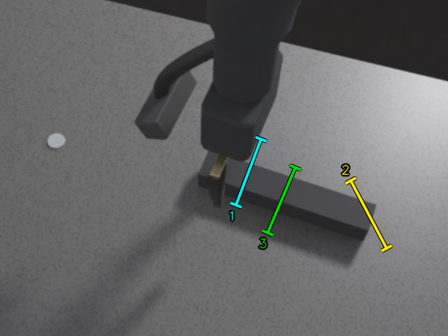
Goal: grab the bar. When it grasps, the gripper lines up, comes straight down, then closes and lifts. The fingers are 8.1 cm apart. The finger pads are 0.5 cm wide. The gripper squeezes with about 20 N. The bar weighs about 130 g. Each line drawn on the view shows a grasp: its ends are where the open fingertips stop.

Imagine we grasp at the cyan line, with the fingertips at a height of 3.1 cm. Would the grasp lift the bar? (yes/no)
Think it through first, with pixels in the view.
Open fingertips: [236, 205] and [261, 139]
Way in: clear.
Between the pads: nothing. They close 0.5 cm short of it.
Answer: no
